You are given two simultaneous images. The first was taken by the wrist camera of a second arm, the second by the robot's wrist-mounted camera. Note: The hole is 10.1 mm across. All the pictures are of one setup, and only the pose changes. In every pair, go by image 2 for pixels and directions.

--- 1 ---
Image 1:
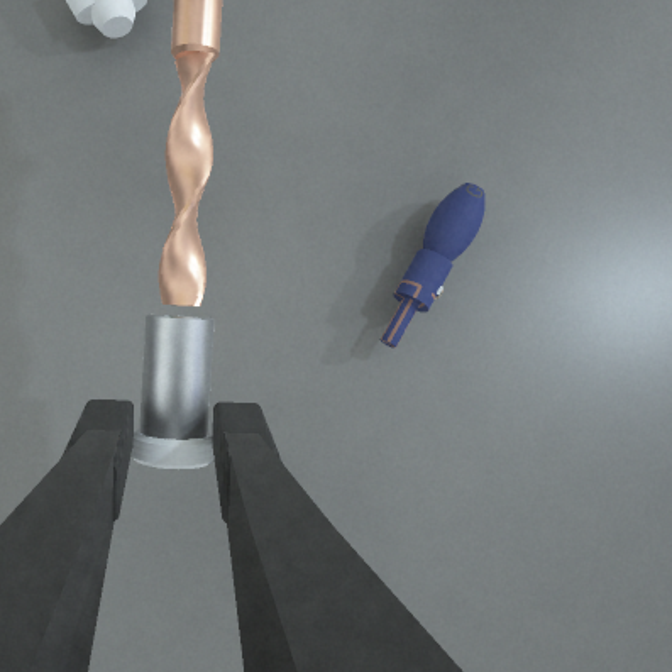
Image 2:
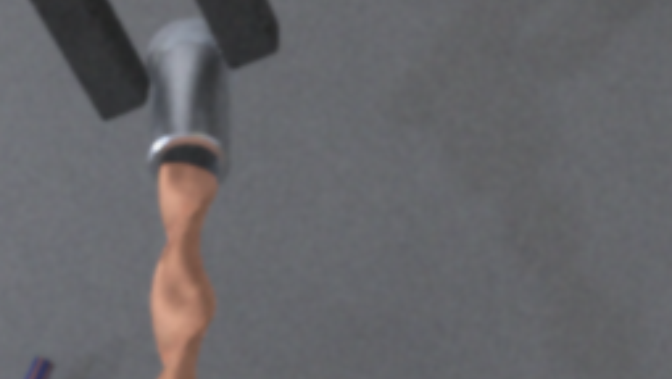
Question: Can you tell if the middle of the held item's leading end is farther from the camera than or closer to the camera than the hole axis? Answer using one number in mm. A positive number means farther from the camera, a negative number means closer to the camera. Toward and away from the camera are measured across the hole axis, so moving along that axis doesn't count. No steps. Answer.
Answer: 0.0
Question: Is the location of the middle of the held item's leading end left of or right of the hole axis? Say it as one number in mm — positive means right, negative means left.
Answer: 0.0

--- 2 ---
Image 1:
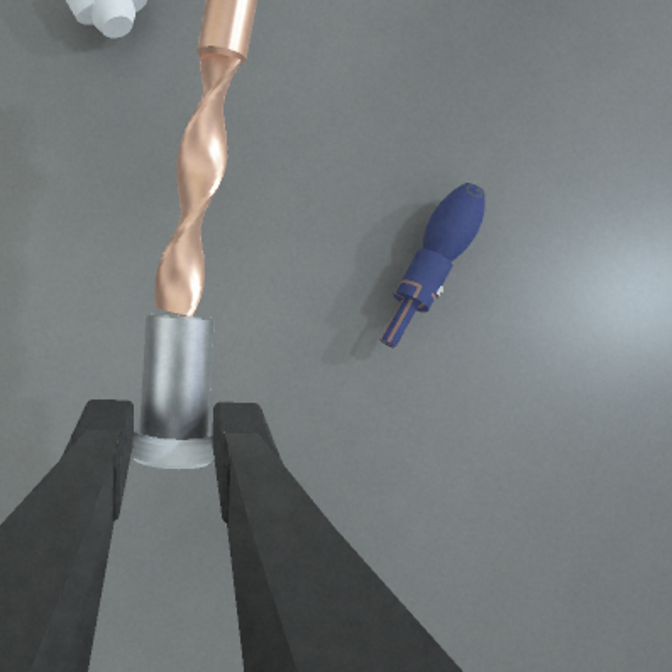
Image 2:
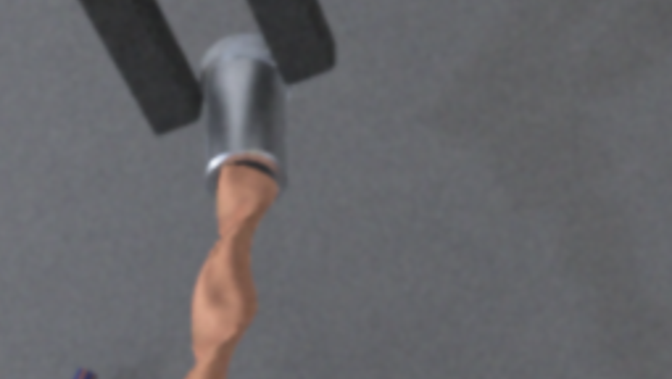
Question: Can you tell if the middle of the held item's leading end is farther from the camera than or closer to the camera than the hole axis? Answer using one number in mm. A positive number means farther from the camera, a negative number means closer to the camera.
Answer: -1.6
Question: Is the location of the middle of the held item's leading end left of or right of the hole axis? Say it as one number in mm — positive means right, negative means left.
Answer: 0.6

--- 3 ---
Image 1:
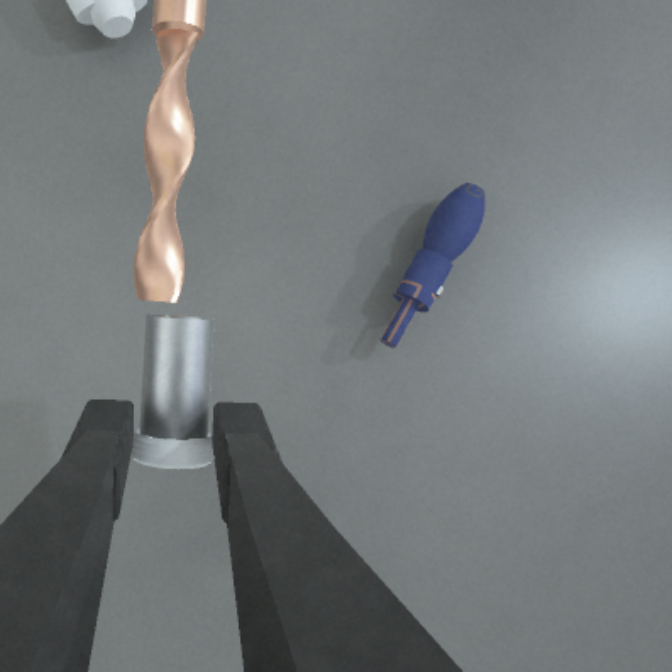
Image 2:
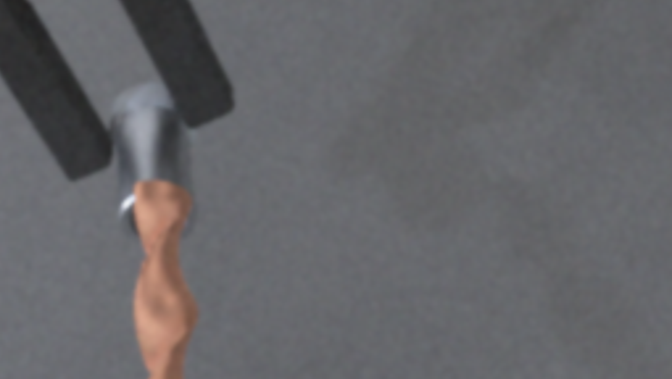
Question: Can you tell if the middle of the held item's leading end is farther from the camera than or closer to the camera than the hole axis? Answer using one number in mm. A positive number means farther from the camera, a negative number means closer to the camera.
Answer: -8.7
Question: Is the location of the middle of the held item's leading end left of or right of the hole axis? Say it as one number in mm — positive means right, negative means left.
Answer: 1.2

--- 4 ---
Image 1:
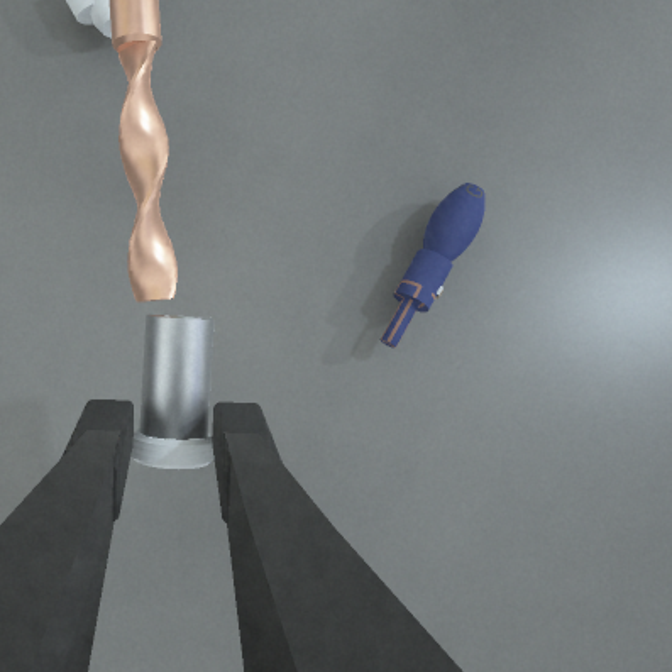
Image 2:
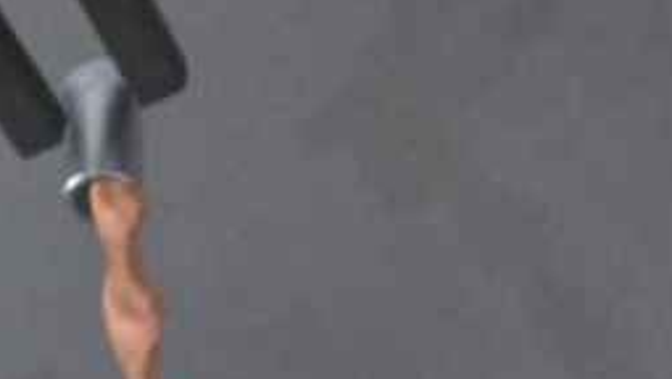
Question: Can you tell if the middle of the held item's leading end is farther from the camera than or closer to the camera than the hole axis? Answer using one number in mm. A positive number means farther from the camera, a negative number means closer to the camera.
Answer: -5.3
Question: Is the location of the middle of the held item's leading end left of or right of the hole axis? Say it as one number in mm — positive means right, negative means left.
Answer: 2.7
